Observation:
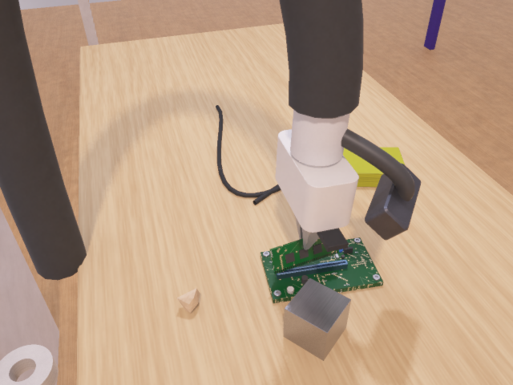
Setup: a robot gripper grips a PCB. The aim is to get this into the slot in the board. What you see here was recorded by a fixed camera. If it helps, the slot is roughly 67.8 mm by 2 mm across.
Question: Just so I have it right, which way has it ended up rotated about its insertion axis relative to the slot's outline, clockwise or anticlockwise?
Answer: Anticlockwise
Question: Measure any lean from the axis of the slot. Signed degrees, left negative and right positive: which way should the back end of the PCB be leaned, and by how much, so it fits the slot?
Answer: +8°
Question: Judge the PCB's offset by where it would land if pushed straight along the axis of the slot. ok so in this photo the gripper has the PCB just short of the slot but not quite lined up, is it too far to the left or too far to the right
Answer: too far to the left
